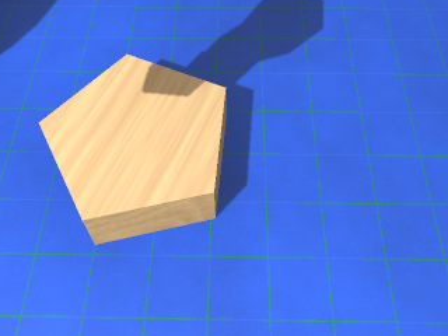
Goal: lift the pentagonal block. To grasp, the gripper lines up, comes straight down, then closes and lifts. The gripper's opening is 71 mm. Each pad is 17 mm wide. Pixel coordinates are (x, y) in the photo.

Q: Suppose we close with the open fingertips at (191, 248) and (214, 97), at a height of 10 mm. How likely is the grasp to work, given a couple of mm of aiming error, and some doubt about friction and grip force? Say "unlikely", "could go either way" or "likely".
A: could go either way
